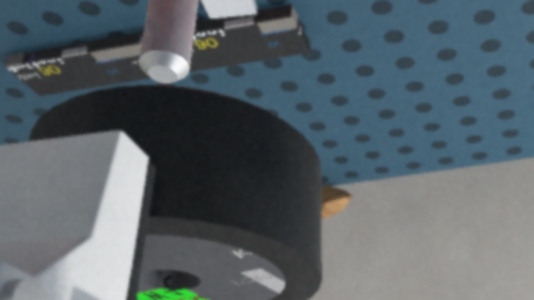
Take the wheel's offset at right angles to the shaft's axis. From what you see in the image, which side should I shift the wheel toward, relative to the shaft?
The left

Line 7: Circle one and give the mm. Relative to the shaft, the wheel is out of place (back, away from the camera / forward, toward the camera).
Forward, toward the camera, 7.9 mm

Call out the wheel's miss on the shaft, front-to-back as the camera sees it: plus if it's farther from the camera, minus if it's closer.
-7.9 mm

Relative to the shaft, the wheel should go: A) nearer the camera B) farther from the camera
B

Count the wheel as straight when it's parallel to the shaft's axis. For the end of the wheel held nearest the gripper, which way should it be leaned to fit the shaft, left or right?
left

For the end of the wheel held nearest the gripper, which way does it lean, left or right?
right

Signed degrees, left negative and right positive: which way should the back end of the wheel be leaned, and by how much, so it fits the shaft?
-1.6°
